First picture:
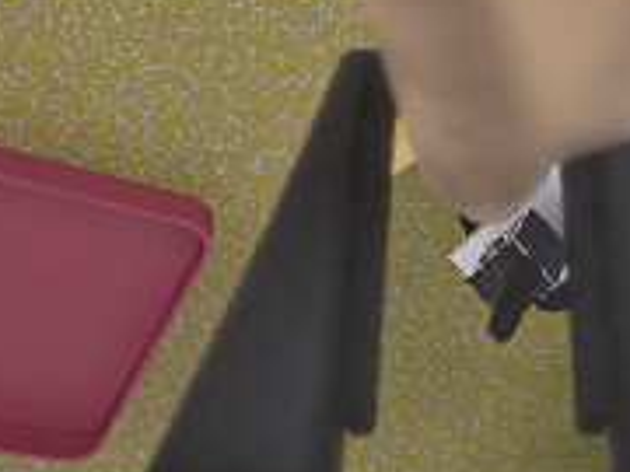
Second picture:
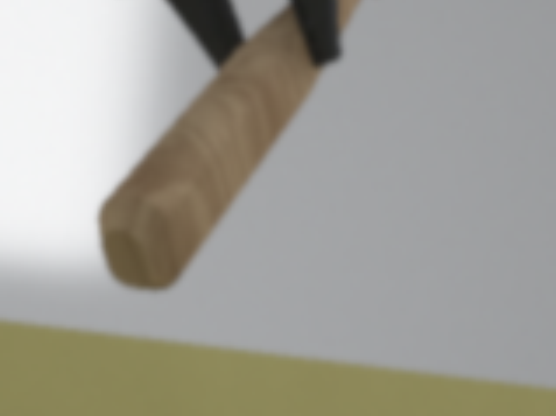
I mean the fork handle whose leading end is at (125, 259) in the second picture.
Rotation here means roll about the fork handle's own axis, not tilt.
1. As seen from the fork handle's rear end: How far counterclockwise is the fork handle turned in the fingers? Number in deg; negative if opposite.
17
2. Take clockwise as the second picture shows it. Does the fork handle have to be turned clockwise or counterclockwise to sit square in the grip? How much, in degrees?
counterclockwise, 17°
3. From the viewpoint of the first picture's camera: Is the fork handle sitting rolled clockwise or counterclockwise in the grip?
counterclockwise
